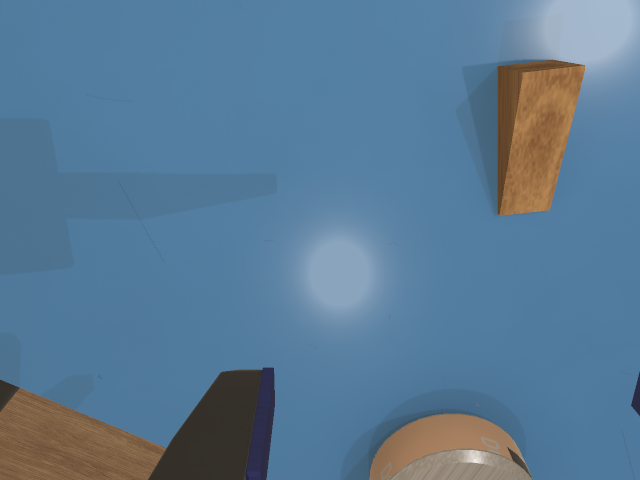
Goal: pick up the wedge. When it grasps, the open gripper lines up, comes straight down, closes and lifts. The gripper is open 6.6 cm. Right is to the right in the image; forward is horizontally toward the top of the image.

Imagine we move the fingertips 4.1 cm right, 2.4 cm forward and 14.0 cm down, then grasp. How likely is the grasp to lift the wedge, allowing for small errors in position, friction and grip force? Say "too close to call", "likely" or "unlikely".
too close to call

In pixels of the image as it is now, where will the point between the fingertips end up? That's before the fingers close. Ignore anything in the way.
[482, 122]
